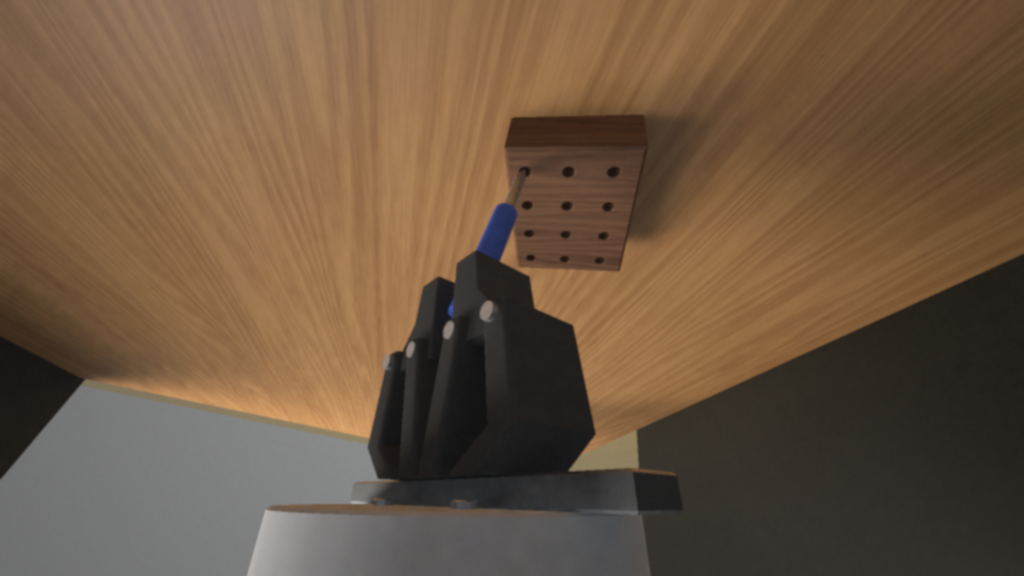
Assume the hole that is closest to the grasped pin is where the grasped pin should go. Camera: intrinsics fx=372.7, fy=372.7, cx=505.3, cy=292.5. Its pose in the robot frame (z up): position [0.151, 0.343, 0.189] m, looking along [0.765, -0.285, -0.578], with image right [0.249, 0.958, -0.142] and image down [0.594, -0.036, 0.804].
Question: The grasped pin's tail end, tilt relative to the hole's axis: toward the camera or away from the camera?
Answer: toward
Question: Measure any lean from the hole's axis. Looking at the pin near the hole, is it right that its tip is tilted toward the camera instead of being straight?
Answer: No
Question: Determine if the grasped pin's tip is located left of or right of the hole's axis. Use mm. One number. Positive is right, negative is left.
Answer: -0.7
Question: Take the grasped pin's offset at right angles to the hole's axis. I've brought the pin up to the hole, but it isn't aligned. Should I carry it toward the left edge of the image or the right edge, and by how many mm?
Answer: The right edge, 0.7 mm
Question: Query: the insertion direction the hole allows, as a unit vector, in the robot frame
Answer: [0.00, 0.00, -1.00]
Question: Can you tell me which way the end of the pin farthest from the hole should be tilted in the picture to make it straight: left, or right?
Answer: Right
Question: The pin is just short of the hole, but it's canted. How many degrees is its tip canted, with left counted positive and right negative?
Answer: -6.8°
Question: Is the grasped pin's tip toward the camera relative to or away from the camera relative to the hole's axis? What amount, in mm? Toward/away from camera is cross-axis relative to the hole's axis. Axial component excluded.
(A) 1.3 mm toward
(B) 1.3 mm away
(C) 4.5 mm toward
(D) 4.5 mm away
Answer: A
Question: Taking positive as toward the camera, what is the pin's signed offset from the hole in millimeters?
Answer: +1.3 mm
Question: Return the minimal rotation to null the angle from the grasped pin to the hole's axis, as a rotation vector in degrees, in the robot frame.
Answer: [-5, 7, 0]
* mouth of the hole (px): (525, 172)
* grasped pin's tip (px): (524, 169)
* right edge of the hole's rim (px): (531, 173)
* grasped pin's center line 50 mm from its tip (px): (493, 241)
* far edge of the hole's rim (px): (524, 177)
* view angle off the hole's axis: 36.5°
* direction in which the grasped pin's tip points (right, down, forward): [0.25, -0.73, 0.64]
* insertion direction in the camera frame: [0.14, -0.80, 0.58]
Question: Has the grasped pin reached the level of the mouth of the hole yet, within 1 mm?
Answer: yes
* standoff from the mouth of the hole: 0.2 mm
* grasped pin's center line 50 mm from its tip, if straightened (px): (508, 253)
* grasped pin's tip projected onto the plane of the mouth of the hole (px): (524, 169)
